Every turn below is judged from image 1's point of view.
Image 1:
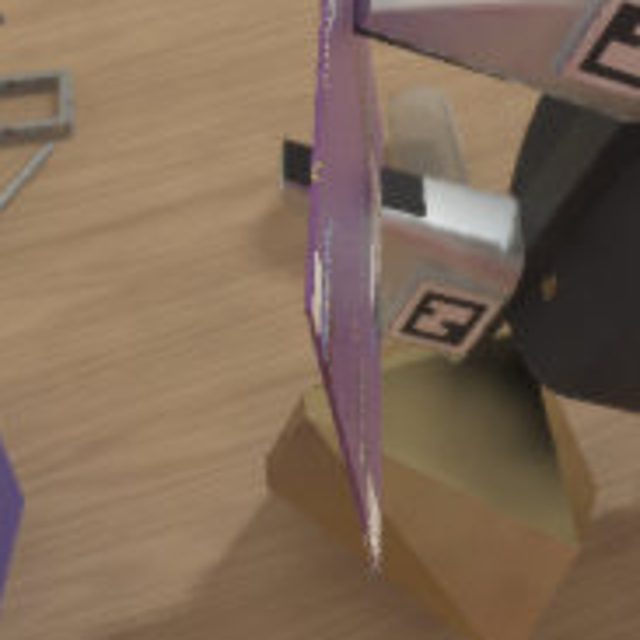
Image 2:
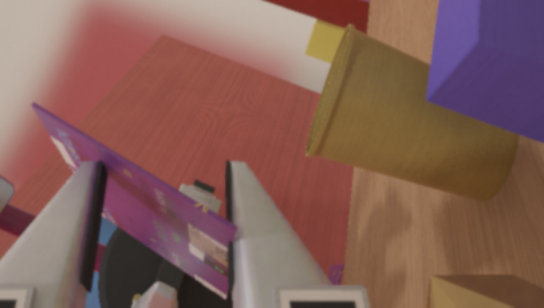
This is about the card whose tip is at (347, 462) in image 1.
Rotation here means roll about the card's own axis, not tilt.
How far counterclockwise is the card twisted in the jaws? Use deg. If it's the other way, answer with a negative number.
+30
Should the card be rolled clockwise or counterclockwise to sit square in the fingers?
clockwise
